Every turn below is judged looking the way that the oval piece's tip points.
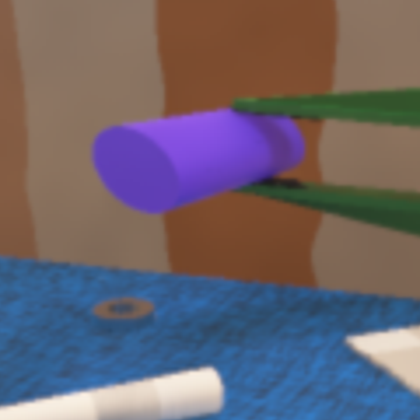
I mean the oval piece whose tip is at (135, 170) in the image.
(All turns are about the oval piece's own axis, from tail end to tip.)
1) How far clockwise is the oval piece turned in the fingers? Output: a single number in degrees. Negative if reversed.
-26.4

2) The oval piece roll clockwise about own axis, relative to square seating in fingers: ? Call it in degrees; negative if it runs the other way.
-26.4
